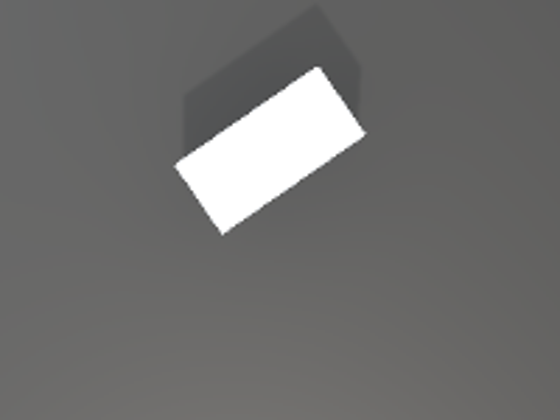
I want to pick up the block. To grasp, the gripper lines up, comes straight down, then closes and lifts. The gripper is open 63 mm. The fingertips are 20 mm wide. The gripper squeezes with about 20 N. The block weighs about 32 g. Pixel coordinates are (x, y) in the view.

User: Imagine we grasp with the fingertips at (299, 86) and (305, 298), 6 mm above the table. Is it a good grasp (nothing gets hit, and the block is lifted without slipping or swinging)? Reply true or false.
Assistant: false
